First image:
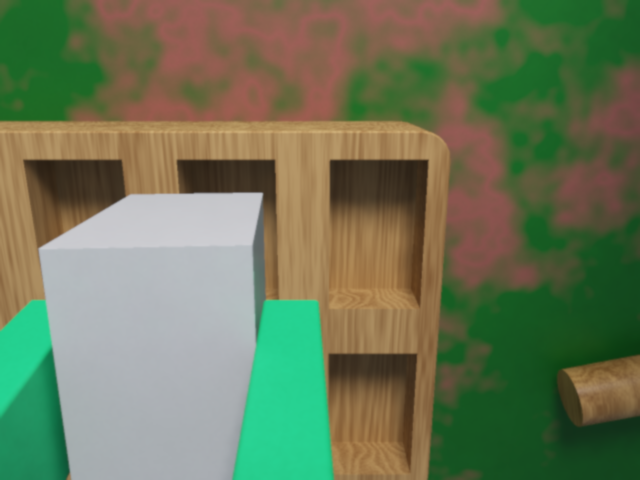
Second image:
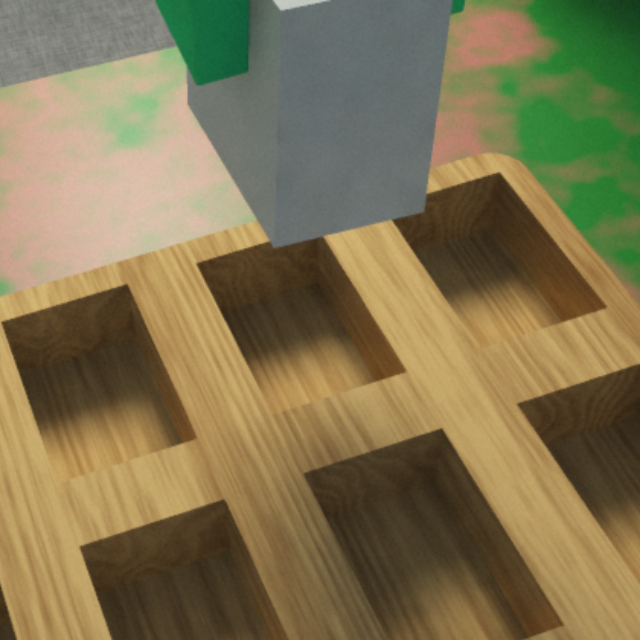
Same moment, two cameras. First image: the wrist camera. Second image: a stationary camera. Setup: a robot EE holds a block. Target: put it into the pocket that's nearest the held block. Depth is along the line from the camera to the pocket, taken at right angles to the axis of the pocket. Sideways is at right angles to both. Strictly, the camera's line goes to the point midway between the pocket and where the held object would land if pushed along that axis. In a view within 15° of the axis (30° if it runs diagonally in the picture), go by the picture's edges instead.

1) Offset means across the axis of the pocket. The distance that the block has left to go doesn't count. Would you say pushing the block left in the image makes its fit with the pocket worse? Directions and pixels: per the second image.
No

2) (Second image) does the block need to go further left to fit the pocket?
yes

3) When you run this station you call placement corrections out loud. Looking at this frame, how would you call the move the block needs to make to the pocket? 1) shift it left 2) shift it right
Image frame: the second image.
1

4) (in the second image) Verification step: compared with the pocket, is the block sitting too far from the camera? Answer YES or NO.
NO

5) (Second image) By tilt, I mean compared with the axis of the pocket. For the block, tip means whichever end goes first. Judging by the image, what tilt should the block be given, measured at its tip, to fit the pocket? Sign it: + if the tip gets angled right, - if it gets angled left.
3°

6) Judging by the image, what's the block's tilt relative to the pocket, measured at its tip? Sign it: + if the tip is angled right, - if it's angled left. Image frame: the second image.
-3°

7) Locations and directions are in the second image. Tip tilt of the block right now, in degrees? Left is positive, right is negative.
+3°

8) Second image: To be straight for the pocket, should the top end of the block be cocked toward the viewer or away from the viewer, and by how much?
Toward the viewer, 3°

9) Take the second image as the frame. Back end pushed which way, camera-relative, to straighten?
Toward the camera.
